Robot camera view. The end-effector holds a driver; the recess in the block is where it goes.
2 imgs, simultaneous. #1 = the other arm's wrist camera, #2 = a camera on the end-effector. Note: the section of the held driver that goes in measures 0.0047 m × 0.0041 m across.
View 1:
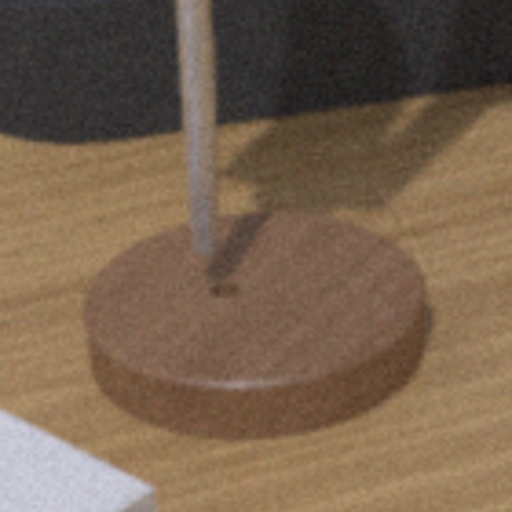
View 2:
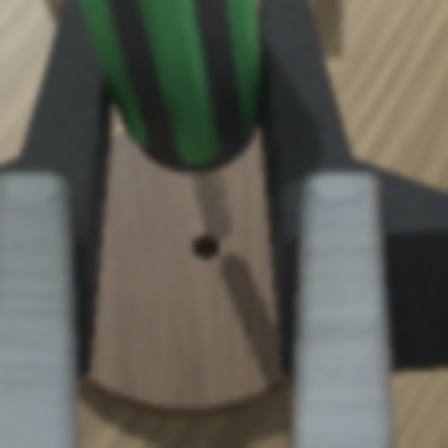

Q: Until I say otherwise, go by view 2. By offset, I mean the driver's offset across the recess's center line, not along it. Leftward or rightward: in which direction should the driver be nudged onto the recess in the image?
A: Leftward
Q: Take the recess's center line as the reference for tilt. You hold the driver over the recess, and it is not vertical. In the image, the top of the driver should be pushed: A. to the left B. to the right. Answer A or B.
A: B
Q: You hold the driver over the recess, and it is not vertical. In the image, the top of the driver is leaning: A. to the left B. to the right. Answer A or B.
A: A
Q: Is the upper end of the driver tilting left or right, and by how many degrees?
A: Left, 3 degrees
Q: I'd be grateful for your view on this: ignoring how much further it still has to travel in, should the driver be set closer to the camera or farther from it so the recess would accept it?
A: closer
